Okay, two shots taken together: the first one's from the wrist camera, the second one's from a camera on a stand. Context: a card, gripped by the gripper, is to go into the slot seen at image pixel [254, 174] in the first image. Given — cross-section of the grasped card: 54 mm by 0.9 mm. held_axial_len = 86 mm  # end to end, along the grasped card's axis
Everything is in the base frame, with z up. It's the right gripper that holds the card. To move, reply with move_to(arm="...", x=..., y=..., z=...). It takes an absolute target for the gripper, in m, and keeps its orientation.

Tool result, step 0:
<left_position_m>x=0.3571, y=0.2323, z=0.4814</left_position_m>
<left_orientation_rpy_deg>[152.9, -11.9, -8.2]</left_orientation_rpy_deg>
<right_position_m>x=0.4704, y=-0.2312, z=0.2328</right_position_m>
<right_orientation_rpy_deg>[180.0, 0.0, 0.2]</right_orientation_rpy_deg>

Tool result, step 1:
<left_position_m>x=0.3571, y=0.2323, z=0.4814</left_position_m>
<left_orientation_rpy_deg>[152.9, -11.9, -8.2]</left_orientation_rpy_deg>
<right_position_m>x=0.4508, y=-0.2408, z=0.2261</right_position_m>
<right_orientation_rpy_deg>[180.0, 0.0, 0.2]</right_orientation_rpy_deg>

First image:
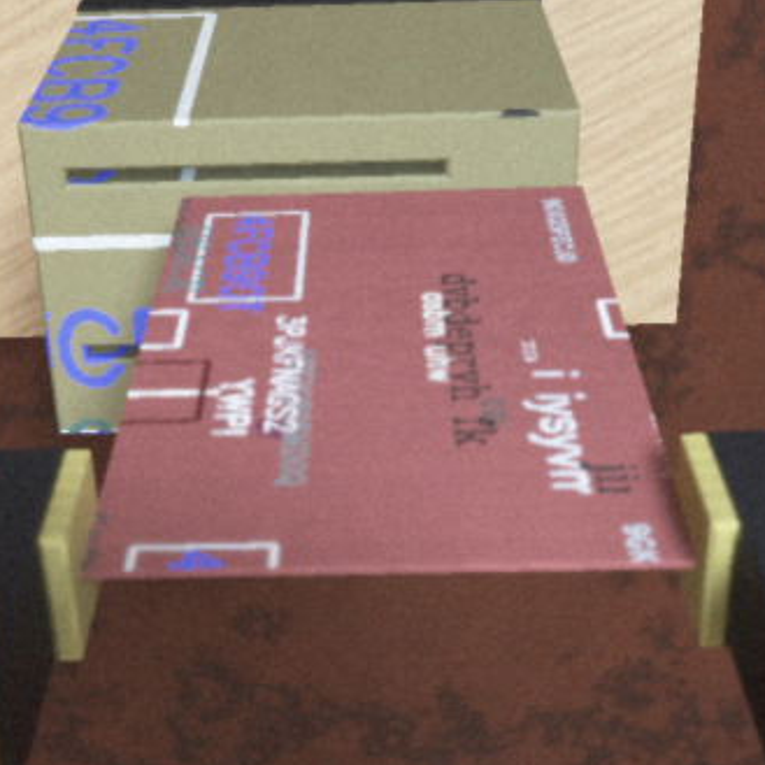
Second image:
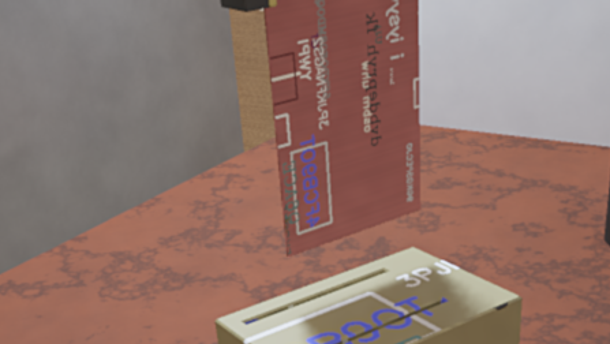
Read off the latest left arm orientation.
[152.9, -11.9, -8.2]
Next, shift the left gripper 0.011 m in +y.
move_to(arm="left", x=0.3571, y=0.2433, z=0.4814)
